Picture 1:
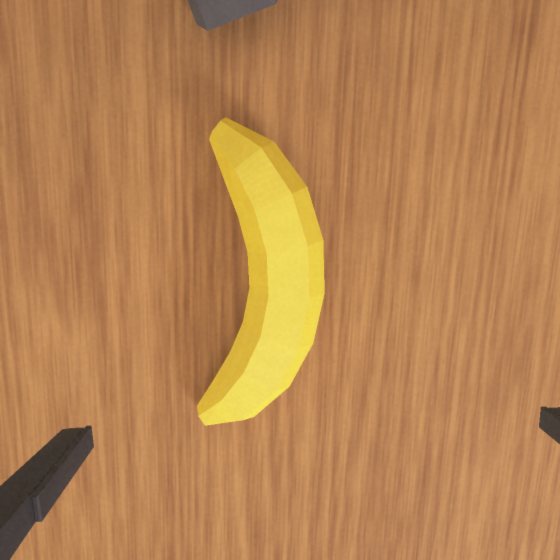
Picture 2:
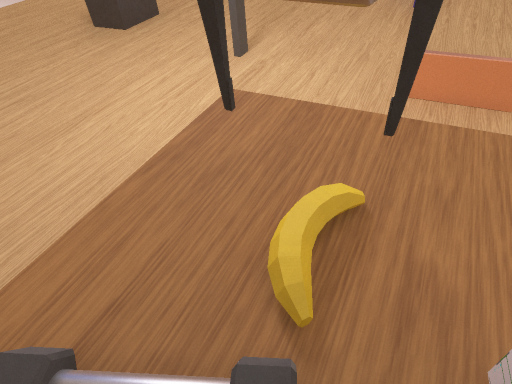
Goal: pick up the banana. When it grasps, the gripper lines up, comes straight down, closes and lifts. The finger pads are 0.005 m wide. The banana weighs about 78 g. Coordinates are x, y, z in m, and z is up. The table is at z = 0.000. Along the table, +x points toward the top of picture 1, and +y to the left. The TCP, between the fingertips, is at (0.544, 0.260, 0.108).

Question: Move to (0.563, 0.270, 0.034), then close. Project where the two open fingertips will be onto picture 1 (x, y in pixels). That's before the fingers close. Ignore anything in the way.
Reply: (140, 285) and (400, 277)

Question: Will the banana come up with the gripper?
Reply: No
